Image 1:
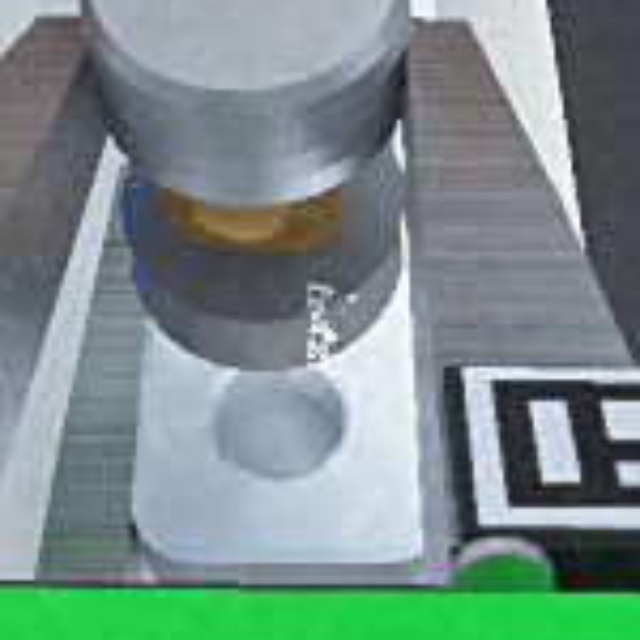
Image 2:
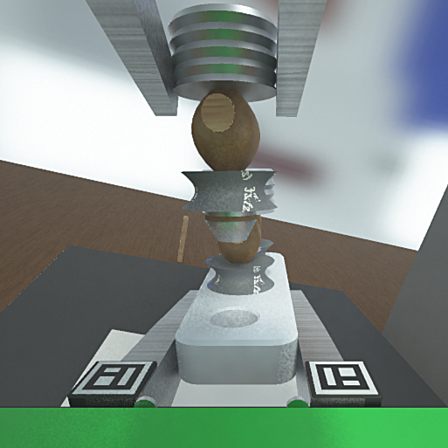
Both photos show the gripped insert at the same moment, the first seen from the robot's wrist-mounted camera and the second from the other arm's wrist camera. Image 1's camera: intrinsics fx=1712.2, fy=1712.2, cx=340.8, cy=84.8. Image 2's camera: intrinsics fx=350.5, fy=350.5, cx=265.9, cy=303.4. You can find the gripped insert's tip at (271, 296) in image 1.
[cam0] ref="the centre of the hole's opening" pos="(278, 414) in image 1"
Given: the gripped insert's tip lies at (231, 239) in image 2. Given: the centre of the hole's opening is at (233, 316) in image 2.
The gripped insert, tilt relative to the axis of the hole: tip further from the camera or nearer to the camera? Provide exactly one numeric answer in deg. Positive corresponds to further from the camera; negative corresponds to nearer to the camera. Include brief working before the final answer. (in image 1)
Tip at (271, 296)
50 mm back along its center line: (250, 36)
If it were straight, that would be at (252, 46)
The difference has a component of 10.2 px further from the camera
At about 8.23 px/mm, that's 10.2 / 8.23 = 1.2 mm
Its rear end leans asin(1.2 / 50) = 1° that way, so its tip points nearer to the camera
So: -1
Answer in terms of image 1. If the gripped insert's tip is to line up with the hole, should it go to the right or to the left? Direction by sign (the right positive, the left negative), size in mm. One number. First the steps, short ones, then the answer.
Tip at (271, 296), hole at (278, 414)
Gap along the axis ≈ 27.7 mm
Pushed straight in, it lands at (279, 396)
Its miss has a component of 2.0 px to the right
Scale that way ≈ 7.53 px/mm
Offset = 2.0 / 7.53 = 0.3 mm
So: -0.3
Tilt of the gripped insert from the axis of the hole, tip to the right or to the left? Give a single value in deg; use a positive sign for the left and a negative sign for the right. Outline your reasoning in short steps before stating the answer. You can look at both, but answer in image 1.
Tip at (271, 296)
50 mm back along its center line: (250, 36)
If it were straight, that would be at (252, 46)
The difference has a component of 0.9 px to the left
At about 10.35 px/mm, that's 0.9 / 10.35 = 0.1 mm
Its rear end leans asin(0.1 / 50) = 0° that way
So: 0
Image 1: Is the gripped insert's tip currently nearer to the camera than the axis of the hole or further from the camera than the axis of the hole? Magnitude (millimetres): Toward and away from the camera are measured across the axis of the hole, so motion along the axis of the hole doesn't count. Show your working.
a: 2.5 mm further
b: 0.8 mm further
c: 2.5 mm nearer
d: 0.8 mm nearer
Image 1: tip at (271, 296), hole at (278, 414)
Image 2: tip at (231, 239), hole at (233, 316)
Let g be the gap along the axis, d the offset away from image 1's camera, and s the offset to the right in image 1
s ≈ 0.3 mm
In image 1 it looks 13.9 mm out along the axis: 0.42 g + 0.91 d = 13.9
In image 2 it looks 26.4 mm out along the axis: 0.92 g + 0.4 d = 26.4
Solving: g = 27.6 mm, d = 2.5 mm
So: a
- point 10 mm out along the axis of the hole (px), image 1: (276, 381)
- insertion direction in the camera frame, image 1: [0.00, 0.58, 0.81]
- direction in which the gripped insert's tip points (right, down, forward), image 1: [0.01, 0.60, 0.80]
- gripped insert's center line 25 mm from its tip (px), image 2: (228, 161)
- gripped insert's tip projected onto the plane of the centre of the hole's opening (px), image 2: (234, 313)
